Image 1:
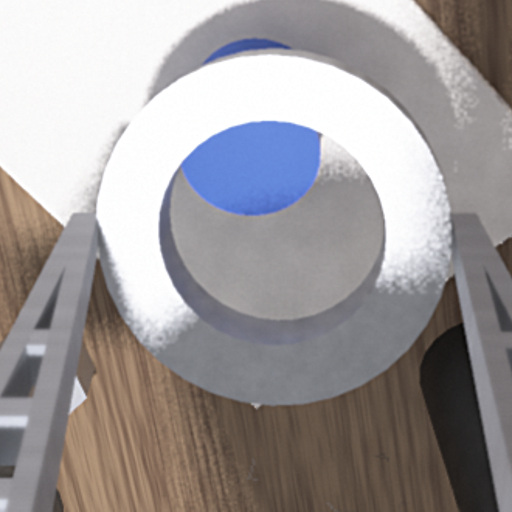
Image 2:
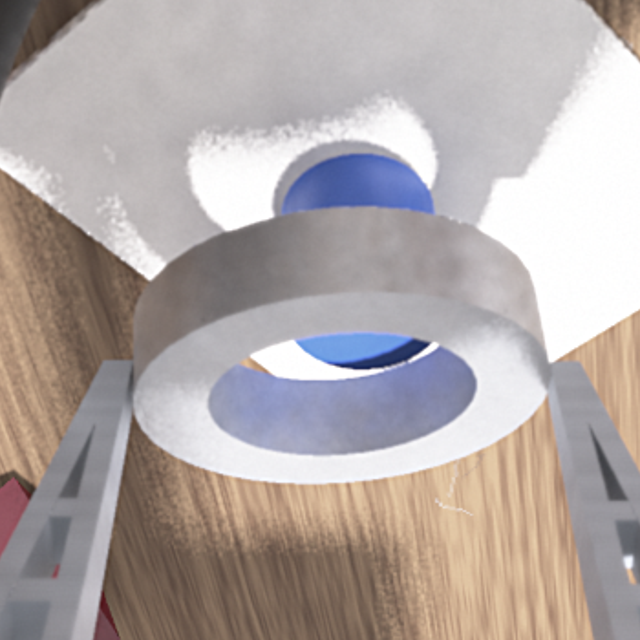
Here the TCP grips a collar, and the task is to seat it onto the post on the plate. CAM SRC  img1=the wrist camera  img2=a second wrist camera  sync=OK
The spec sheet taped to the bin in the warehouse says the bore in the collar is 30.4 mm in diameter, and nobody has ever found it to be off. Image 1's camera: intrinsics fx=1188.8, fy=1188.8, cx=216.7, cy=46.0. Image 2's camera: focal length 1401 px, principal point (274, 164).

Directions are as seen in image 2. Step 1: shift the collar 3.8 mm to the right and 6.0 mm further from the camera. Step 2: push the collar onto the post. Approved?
Not yet. Tilt the collar's back end 17.3 degrees nearer to the camera, pivoting on its leading end. Then make that move, and guide it straight on.
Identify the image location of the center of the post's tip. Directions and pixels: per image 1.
(249, 154)
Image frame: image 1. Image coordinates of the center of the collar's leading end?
(276, 214)
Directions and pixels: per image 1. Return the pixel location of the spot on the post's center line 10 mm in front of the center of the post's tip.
(245, 188)
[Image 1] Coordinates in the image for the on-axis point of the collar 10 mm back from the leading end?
(271, 232)
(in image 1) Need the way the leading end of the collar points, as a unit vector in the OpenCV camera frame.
[0.12, -0.10, 0.99]
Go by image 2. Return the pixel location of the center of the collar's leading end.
(334, 318)
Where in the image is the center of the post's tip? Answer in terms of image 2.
(366, 312)
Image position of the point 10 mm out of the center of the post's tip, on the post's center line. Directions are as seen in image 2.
(371, 370)
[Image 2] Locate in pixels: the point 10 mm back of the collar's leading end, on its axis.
(342, 395)
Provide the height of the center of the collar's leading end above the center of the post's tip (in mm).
7.0 mm
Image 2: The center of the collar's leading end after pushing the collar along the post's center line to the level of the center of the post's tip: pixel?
(332, 278)
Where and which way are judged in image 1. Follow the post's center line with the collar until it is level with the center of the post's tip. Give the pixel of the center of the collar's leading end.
(278, 189)
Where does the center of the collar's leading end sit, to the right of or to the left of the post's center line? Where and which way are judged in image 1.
right
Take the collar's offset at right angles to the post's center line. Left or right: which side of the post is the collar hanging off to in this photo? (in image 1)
right
